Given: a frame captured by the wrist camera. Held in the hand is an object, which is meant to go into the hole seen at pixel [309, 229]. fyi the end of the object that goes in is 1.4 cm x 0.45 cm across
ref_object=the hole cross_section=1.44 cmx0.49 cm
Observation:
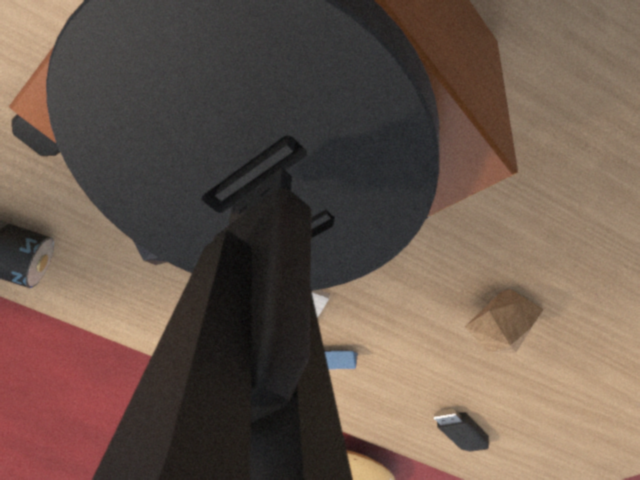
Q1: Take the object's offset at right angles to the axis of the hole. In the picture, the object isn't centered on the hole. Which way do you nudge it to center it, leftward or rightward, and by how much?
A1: Rightward, 11.1 mm

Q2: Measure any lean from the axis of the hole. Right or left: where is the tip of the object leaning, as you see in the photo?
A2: left

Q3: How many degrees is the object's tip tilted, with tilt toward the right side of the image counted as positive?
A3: -8.4°

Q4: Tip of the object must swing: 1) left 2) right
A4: 2

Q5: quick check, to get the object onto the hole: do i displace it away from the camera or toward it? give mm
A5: away from the camera, 14.8 mm

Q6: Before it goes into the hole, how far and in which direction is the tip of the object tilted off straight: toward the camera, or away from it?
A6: 3.8° away from the camera

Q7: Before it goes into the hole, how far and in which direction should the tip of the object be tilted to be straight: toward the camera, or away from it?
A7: 3.8° toward the camera
